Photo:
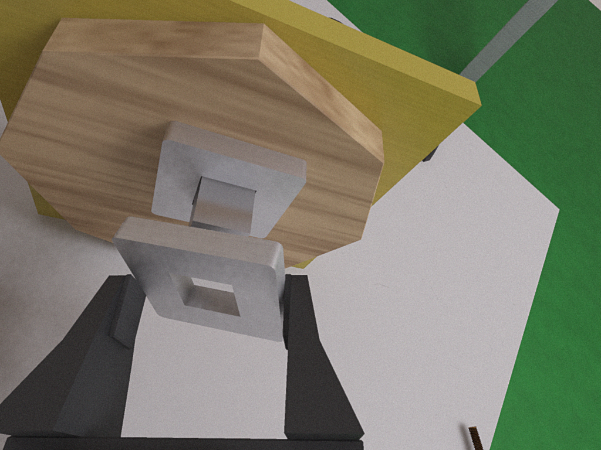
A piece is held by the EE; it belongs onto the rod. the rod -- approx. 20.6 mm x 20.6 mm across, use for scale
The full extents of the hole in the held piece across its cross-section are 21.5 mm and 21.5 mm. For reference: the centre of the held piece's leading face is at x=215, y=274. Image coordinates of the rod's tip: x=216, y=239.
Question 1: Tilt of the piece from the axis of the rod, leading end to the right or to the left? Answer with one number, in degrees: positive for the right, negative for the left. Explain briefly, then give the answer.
Leading end at x=215, y=274
10 mm back along its center line: x=205, y=298
If it were straight, that would be at x=211, y=301
The difference has a component of 6.6 px to the left
At about 2.99 px/mm, that's 6.6 / 2.99 = 2.2 mm
Its tail end leans asin(2.2 / 10) = 13° that way, so its leading end points to the right
=> 13
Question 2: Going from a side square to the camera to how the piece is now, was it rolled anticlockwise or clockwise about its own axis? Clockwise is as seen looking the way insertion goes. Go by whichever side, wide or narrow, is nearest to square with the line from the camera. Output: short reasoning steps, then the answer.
Across its leading end, its midline runs from x=149, y=261 to x=286, y=287
Square to the camera, that would run from x=145, y=246 to x=282, y=300
So it's rolled about 22° anticlockwise
=> anticlockwise
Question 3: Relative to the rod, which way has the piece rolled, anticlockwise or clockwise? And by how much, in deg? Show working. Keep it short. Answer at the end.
Across its leading end, its midline runs from x=149, y=261 to x=286, y=287
Matched to the rod, that would run from x=146, y=244 to x=281, y=302
So it's rolled about 25° anticlockwise
=> anticlockwise, 25°
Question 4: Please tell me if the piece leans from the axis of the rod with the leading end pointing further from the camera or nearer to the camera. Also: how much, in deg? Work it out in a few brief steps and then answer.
Leading end at x=215, y=274
10 mm back along its center line: x=205, y=298
If it were straight, that would be at x=211, y=301
The difference has a component of 1.1 px nearer to the camera
At about 0.94 px/mm, that's 1.1 / 0.94 = 1.2 mm
Its tail end leans asin(1.2 / 10) = 7° that way, so its leading end points further from the camera
=> further, 7°
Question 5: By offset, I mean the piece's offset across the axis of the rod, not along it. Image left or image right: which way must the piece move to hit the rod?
Image left
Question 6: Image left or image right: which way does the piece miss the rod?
Image right
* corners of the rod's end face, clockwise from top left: x=192, y=220, x=250, y=233, x=235, y=255, x=184, y=245
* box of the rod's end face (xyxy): [184, 220, 250, 255]
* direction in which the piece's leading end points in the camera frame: [0.22, -0.74, 0.63]
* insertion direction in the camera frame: [0.04, -0.86, 0.50]
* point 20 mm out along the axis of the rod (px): x=207, y=290
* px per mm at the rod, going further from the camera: 1.2
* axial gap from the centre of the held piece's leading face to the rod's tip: 14.2 mm
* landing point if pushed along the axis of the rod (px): x=221, y=239
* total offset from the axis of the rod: 2.1 mm
